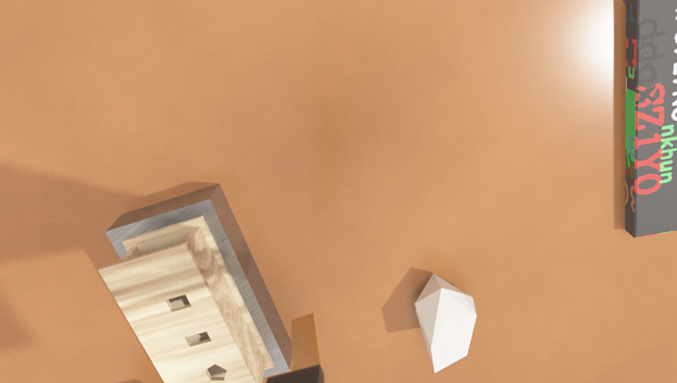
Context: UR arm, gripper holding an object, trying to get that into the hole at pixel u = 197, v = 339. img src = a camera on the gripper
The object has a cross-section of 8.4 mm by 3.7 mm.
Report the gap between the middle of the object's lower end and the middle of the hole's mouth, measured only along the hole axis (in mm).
7.7 mm
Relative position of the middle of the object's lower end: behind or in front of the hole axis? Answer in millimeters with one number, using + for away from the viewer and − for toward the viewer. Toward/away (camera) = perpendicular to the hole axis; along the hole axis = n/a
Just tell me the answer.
-26.1
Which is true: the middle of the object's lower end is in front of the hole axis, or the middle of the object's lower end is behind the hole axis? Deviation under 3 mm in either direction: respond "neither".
In front
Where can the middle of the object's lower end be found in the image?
x=304, y=321
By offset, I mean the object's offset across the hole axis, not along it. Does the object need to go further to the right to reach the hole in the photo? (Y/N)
N
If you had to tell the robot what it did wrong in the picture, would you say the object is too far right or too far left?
I'd say it's too far right.
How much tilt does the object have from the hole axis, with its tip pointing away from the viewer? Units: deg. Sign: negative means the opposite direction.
+17
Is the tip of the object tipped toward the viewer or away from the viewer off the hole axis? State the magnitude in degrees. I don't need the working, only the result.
Away, 17 degrees
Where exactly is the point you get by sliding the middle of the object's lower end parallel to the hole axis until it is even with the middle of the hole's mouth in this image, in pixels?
x=305, y=308
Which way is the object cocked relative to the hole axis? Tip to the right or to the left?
Left
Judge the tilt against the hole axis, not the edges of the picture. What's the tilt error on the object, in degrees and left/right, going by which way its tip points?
2° left
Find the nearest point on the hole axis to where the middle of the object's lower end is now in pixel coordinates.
x=192, y=352
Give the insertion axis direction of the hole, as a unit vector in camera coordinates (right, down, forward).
[0.01, -0.38, 0.92]
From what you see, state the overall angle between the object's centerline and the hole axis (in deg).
17 degrees
